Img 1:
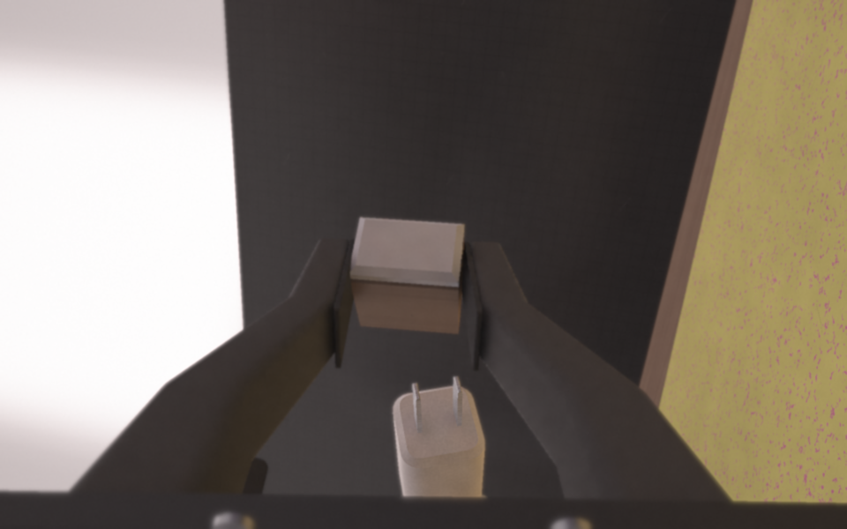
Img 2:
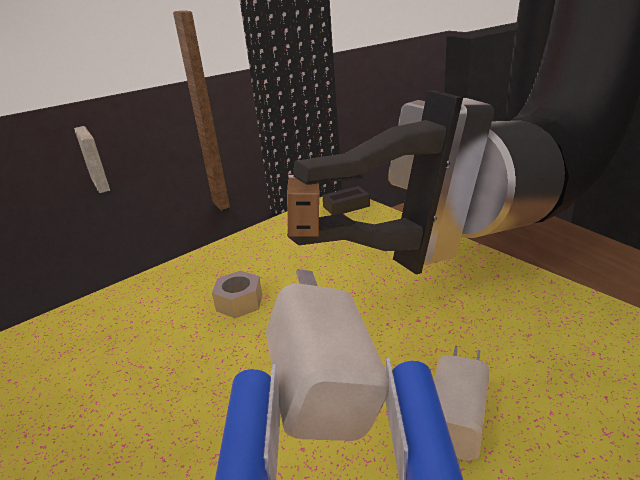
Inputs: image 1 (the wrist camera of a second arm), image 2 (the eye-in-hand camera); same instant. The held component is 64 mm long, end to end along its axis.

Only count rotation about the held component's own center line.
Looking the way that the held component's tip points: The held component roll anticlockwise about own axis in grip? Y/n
No
